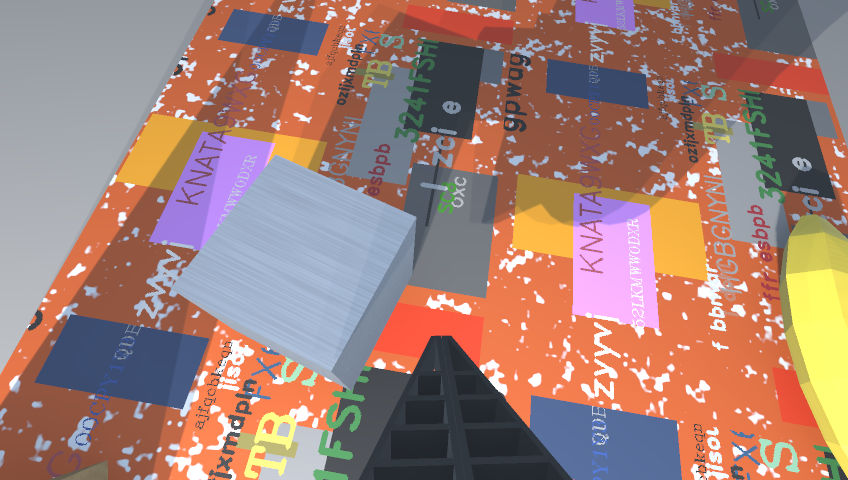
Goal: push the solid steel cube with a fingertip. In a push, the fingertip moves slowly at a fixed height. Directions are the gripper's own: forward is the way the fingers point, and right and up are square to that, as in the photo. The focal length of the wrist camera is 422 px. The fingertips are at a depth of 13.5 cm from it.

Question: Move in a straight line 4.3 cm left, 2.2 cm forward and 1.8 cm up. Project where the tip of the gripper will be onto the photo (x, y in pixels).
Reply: (311, 270)

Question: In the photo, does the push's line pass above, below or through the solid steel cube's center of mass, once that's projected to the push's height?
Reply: Through it

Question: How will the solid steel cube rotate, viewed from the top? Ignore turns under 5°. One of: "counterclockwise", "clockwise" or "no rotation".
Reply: no rotation

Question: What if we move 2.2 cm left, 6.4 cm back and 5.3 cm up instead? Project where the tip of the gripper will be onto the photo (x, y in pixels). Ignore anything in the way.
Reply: (325, 361)

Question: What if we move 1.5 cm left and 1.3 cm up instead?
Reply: (391, 320)
